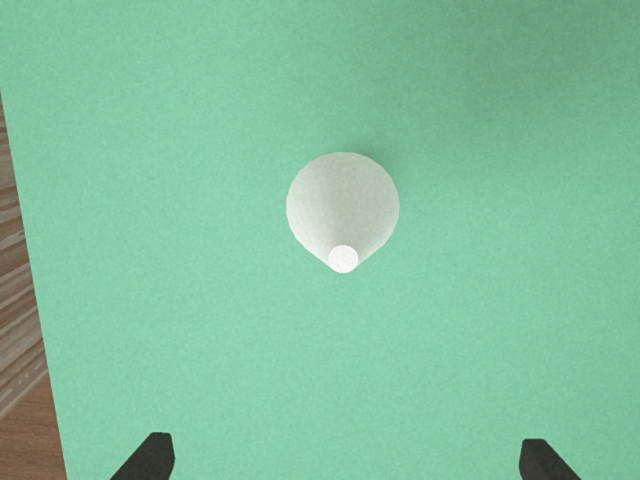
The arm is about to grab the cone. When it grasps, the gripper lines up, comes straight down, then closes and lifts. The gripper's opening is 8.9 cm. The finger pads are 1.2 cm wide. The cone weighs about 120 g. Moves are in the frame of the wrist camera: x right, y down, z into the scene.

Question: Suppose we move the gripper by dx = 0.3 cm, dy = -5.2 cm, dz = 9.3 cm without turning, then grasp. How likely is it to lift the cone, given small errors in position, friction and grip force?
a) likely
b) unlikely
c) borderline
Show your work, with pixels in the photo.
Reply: Open fingertips: (246, 244) and (432, 243)
Their height above the table: 6.3 cm
Way in: clear.
The fingers overlap it by 2.0 cm from their tips.
Width at the pads: 2.6 cm
Once gripped, the pads press on it about 20° from head-on.
Weight: about 120 g
Center of mass: (342, 220), 0.0 cm horizontally from the middle of where it's gripped
The pads can hold that.
Answer: a
